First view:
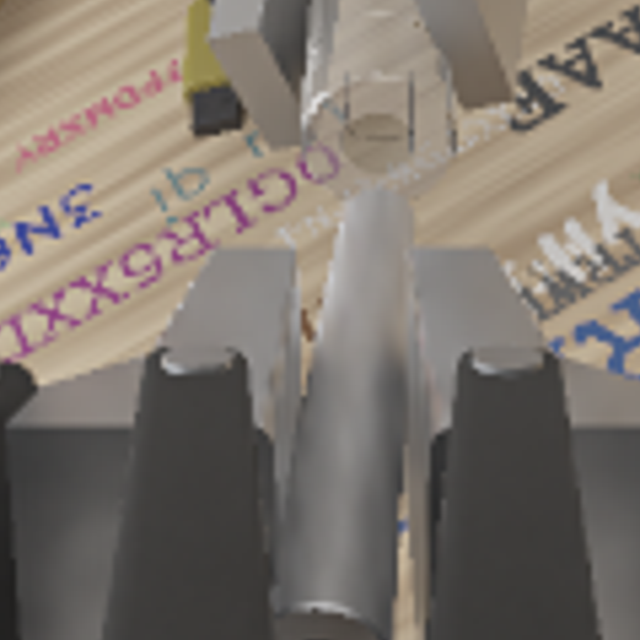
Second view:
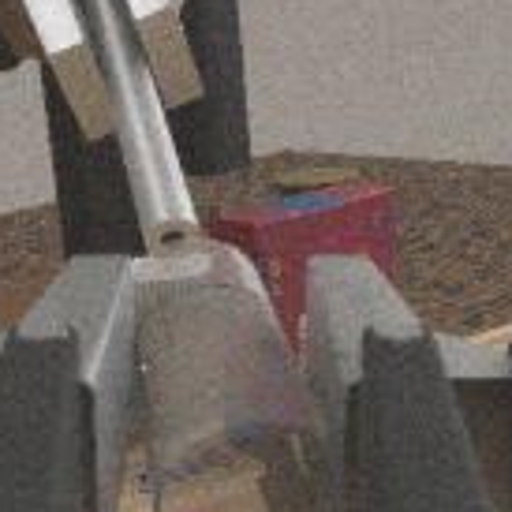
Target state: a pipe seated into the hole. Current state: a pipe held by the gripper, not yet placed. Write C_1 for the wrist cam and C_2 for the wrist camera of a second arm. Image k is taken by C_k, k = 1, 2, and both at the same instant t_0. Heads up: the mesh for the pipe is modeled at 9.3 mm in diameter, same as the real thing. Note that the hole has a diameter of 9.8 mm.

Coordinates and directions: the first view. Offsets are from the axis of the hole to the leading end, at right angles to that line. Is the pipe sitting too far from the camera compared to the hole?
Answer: No
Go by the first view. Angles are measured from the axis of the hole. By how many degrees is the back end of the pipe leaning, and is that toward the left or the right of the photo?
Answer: 2°, toward the left.
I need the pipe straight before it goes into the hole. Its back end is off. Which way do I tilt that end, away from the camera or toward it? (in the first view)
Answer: Away from the camera.
